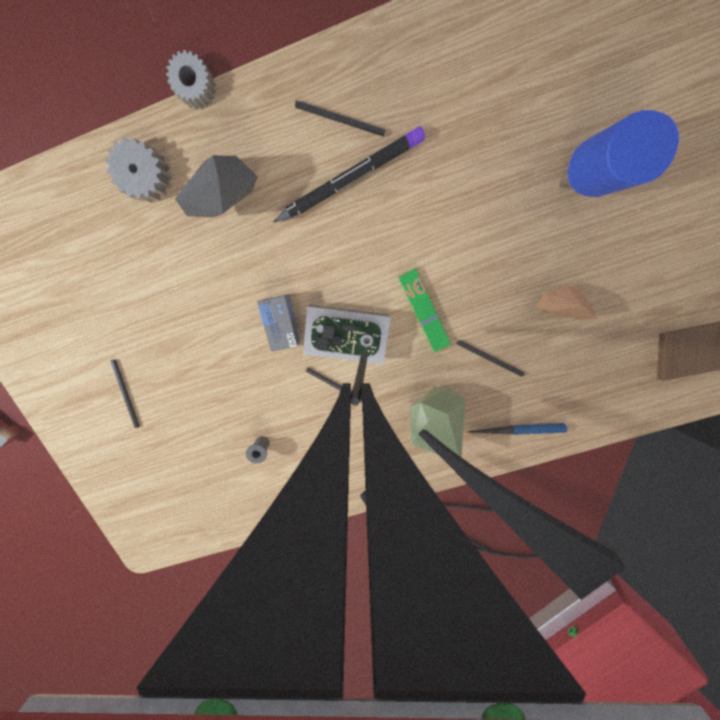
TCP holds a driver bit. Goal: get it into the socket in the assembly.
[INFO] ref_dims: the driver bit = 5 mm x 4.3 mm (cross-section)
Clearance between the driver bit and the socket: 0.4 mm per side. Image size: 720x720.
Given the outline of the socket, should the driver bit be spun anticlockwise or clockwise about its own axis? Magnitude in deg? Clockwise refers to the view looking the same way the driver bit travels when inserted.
Can't tell exactly from this view: somewhere between 22° clockwise and 16° anticlockwise. I'd look again from closer, or from another side.

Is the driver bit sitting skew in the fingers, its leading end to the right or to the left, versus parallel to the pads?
right

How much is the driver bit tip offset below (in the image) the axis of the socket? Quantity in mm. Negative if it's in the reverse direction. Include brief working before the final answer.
Leading end at (364, 353), socket at (366, 340)
Gap along the axis ≈ 41.3 mm
Pushed straight in, it lands at (362, 340)
Its miss has a component of 0.1 px toward the top of the picture
Scale that way ≈ 1.23 px/mm
Offset = 0.1 / 1.23 = 0.1 mm
Final answer: -0.1

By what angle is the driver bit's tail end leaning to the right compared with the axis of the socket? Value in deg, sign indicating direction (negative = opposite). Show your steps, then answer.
Leading end at (364, 353)
50 mm back along its center line: (358, 384)
If it were straight, that would be at (368, 378)
The difference has a component of 9.6 px to the left
At about 1.94 px/mm, that's 9.6 / 1.94 = 4.9 mm
Its tail end leans asin(4.9 / 50) = 6° that way, so its leading end points to the right
Final answer: -6

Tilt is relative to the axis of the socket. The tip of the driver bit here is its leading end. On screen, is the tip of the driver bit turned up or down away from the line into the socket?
up

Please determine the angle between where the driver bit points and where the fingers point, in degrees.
5°

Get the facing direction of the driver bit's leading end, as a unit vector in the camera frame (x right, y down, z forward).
[0.11, -0.34, 0.94]

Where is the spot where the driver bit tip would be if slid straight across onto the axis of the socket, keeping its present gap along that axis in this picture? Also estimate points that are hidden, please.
(369, 354)
